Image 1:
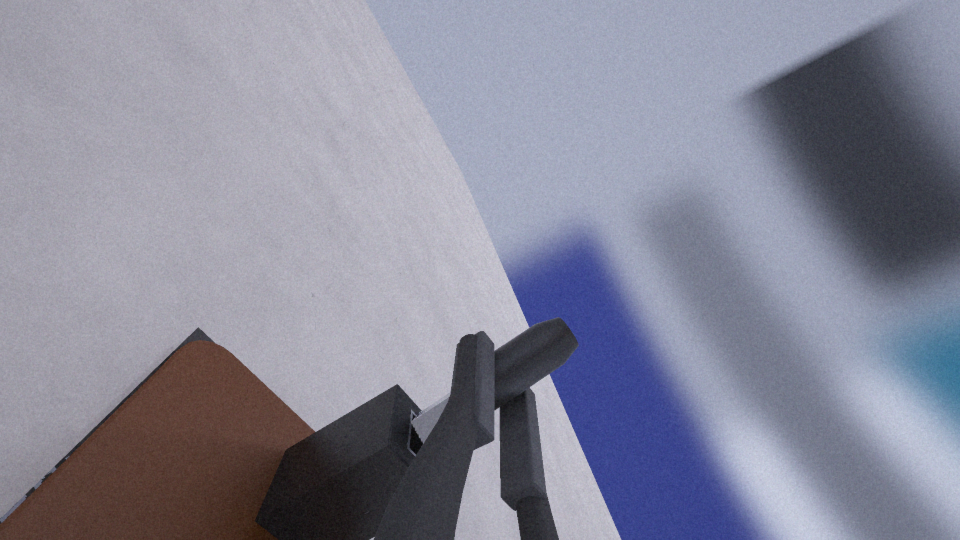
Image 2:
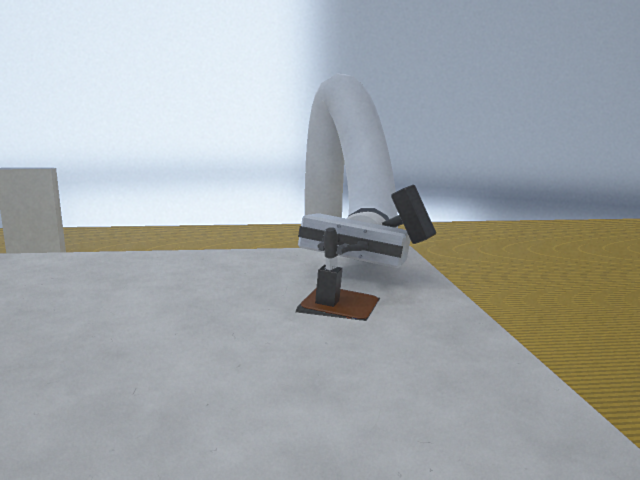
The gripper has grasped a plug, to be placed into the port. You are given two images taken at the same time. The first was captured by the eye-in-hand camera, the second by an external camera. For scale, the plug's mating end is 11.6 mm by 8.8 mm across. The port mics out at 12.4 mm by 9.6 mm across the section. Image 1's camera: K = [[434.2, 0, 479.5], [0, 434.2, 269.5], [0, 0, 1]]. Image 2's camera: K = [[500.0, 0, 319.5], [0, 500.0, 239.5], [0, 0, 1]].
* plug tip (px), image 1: x=420, y=429
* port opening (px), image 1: x=419, y=438
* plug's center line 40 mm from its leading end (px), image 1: x=547, y=344
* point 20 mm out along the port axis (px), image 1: x=484, y=402
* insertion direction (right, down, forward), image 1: [-0.84, 0.52, 0.15]
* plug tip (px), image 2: x=331, y=267
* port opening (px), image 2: x=330, y=268
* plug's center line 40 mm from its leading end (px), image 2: x=330, y=234
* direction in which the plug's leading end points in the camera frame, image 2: [0.04, 0.91, 0.42]
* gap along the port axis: 1 mm
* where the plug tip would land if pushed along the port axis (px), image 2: x=331, y=269
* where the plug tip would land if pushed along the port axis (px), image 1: x=416, y=431
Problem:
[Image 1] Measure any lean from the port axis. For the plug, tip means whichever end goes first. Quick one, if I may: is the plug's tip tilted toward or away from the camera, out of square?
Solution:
Toward
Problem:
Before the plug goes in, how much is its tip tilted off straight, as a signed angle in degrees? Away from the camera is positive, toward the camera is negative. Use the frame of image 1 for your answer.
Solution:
-12°
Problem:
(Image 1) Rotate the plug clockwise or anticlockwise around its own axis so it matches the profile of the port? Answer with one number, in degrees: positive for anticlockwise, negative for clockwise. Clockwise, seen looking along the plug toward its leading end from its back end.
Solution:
29
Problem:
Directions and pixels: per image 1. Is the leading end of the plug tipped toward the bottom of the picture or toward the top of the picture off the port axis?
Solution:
down
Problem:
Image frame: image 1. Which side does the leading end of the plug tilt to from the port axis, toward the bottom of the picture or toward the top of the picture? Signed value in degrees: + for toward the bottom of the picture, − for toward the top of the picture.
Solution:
4
